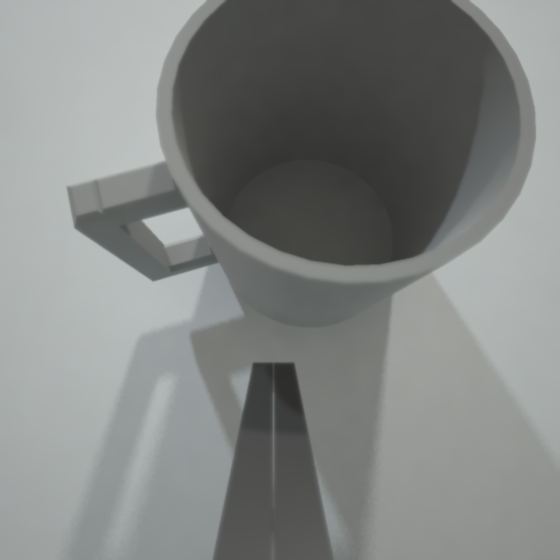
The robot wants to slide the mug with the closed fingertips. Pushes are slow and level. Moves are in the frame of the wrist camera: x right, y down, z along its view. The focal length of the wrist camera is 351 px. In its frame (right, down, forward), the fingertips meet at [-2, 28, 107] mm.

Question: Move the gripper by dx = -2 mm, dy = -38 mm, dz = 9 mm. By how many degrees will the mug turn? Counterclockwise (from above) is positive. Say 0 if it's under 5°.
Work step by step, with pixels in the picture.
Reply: The push goes from [273, 371] to [267, 249].
In the picture, it goes mostly up.
The center of mass is at [303, 206]. Projected to the push's height, it's at [306, 192].
The push's line passes left of the center of mass.
Pushing up, left of the center of mass, turns it clockwise.
Answer: -6
